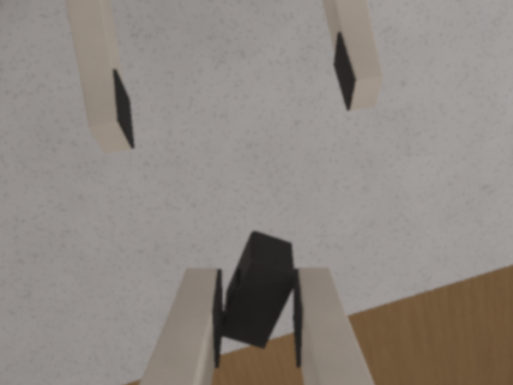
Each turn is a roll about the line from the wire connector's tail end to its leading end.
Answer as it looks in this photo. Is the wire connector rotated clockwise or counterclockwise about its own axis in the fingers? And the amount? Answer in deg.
21 deg clockwise
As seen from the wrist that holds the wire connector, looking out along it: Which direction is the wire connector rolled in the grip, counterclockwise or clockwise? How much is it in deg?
21 deg clockwise
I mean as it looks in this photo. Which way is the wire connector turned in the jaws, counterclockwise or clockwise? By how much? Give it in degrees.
21 deg clockwise
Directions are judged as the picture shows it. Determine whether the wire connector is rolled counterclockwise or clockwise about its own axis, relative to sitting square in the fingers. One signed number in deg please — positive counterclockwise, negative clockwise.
-21
